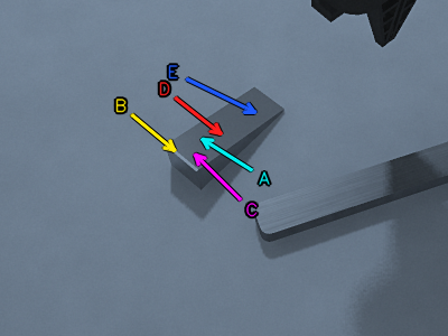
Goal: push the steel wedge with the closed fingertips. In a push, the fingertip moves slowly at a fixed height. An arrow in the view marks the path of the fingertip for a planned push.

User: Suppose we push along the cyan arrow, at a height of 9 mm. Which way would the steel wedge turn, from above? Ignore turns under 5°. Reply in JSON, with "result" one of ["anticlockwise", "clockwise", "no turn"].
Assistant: {"result": "clockwise"}
